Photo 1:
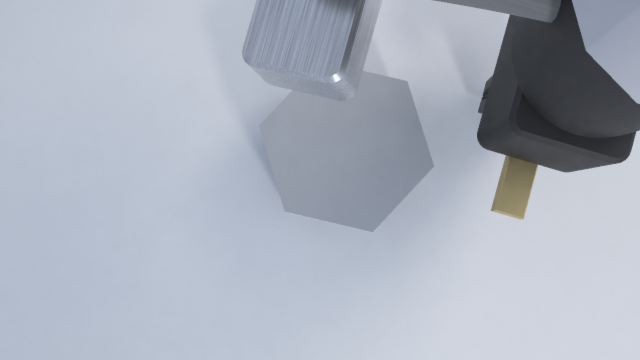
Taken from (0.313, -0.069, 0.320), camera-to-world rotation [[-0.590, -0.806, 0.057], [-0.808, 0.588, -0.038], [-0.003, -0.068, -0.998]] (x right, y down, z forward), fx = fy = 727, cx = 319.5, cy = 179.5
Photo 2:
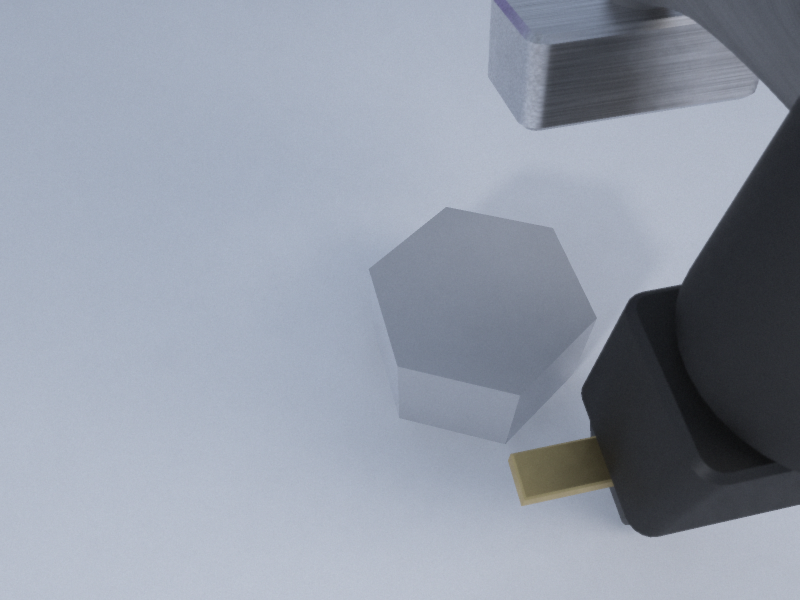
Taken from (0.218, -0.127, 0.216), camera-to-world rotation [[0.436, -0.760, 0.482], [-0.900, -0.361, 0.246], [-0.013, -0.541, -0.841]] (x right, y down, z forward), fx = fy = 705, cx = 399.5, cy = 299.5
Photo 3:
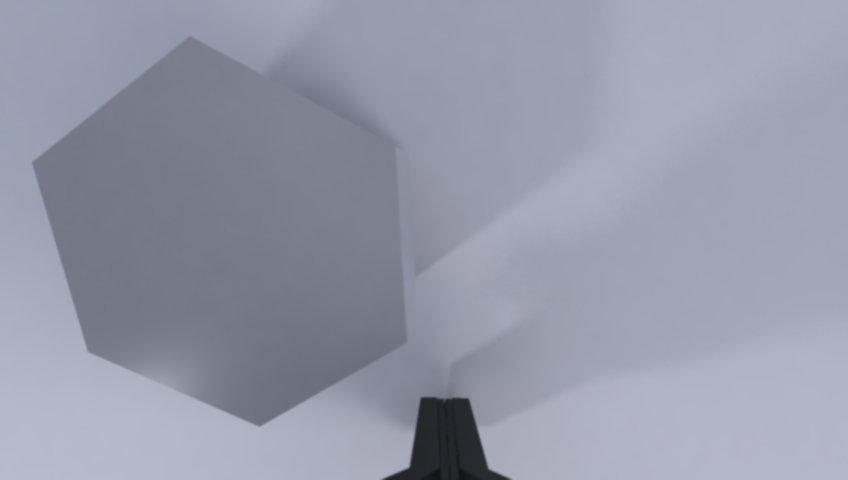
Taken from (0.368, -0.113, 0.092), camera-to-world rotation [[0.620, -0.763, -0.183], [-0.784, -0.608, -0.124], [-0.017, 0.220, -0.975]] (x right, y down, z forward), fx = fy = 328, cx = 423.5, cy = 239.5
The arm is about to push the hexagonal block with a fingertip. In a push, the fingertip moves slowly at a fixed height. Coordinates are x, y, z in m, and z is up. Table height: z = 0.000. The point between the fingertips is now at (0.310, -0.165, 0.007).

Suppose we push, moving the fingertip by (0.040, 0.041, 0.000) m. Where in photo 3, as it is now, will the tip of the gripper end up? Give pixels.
(417, 246)

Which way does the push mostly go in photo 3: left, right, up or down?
up

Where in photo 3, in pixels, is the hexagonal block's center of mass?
(276, 235)

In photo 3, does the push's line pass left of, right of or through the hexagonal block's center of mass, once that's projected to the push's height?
Right of it

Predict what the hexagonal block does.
It slides, and turns counterclockwise by about 25° (seen from above).
